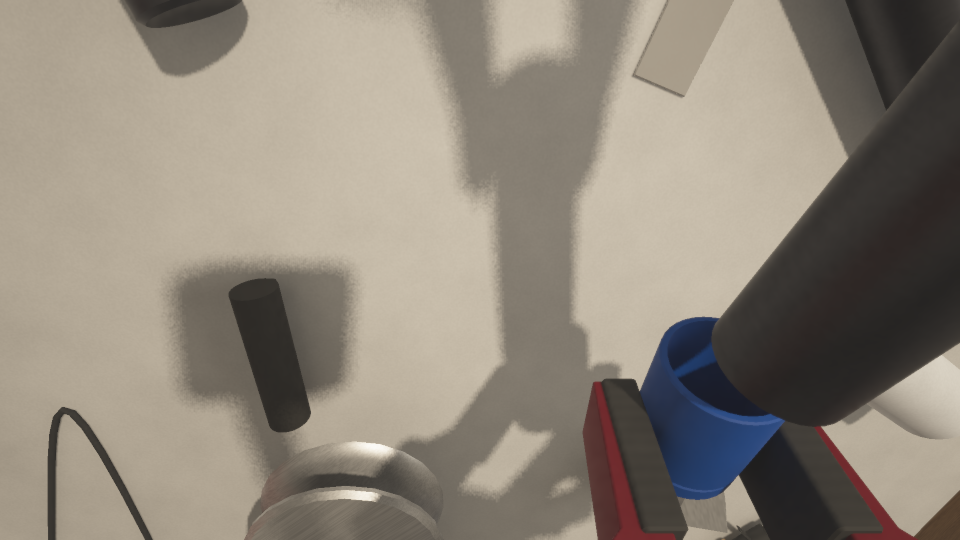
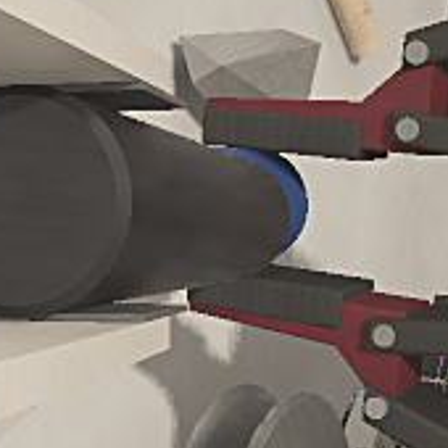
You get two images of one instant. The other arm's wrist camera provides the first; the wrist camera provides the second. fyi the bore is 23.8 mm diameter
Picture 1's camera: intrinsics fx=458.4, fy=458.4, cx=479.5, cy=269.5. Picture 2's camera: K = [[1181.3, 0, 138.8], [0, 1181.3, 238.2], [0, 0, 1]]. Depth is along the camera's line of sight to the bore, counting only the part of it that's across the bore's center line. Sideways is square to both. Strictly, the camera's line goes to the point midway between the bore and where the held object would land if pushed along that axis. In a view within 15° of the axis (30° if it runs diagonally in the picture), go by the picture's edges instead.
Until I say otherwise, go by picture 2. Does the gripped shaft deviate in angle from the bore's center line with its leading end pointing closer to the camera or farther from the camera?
farther
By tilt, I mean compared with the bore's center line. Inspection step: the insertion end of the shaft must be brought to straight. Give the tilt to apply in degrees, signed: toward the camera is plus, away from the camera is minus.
7°
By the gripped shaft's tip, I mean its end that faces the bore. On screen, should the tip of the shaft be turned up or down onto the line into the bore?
up
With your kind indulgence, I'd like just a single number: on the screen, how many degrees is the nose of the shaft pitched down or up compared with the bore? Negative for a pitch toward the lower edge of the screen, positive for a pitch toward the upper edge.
-4°
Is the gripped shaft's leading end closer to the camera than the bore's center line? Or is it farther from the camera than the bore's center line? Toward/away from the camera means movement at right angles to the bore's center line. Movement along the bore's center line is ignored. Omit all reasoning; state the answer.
closer
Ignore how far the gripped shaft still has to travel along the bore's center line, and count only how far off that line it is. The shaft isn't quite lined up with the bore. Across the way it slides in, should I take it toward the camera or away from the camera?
away
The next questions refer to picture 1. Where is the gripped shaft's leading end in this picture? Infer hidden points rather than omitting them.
(775, 365)
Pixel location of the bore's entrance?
(727, 364)
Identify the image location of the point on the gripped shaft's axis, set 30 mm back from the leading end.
(909, 242)
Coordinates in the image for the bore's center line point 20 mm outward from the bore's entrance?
(768, 295)
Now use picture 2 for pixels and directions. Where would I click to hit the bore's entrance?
(205, 215)
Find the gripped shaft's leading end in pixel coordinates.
(230, 218)
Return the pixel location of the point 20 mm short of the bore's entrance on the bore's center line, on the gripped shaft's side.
(173, 222)
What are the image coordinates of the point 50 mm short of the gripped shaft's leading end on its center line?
(168, 213)
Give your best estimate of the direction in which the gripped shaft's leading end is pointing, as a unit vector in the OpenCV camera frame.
[0.26, 0.00, 0.96]
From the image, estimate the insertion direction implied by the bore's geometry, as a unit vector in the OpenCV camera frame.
[0.35, -0.09, 0.93]
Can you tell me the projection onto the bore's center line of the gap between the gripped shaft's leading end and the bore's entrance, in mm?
11.1 mm
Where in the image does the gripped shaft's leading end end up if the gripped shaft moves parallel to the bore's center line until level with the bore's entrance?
(246, 214)
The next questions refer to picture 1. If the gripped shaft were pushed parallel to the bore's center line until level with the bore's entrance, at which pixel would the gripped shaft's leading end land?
(750, 400)
